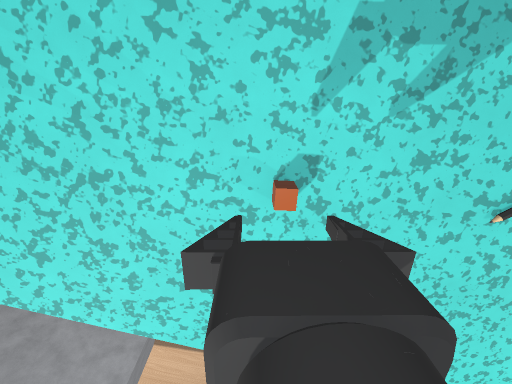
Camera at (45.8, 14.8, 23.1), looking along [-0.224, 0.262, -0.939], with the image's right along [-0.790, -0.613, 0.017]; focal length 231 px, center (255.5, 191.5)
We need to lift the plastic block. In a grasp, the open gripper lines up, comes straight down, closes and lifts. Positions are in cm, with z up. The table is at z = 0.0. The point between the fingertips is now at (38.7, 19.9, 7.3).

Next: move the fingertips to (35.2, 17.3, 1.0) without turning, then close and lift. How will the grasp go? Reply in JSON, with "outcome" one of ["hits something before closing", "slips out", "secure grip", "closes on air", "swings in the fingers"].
{"outcome": "hits something before closing"}
